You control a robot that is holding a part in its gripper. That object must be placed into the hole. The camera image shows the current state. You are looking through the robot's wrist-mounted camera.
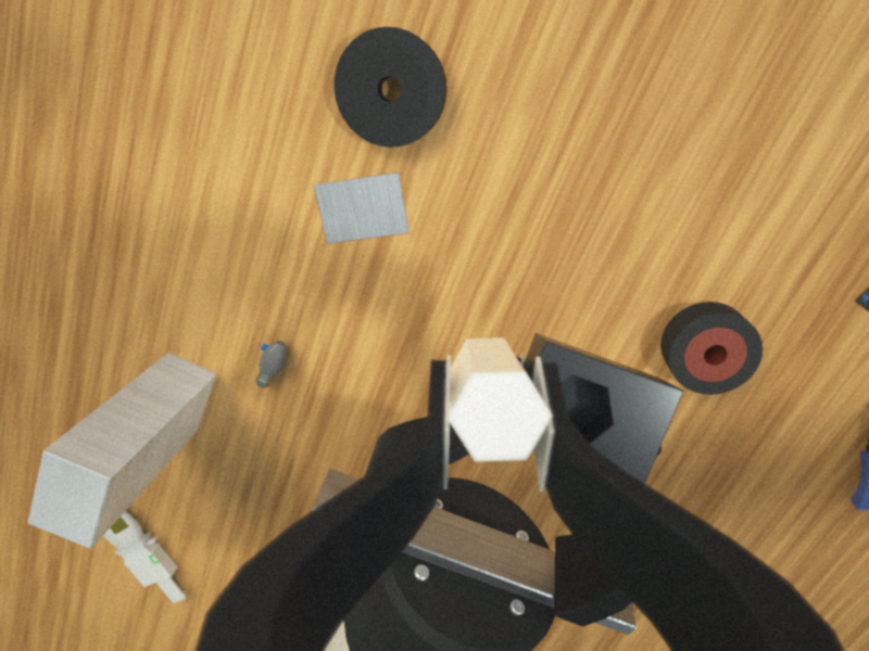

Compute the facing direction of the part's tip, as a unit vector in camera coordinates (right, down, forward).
[0.01, -0.12, 0.99]

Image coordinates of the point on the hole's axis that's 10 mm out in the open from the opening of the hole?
(587, 423)

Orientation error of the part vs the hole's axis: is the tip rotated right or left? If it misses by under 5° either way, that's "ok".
ok

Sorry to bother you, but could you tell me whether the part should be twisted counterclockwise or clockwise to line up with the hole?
Clockwise

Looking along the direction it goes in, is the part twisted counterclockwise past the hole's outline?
Yes.

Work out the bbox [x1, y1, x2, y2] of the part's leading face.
[453, 339, 518, 399]

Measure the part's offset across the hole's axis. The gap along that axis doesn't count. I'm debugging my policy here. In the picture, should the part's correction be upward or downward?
Downward

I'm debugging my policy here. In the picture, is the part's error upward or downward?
Upward

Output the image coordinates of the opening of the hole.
(577, 411)

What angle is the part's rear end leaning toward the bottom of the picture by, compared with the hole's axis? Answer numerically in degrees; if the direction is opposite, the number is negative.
1

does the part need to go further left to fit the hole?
no

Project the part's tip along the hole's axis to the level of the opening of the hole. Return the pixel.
(485, 369)

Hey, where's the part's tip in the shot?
(485, 369)
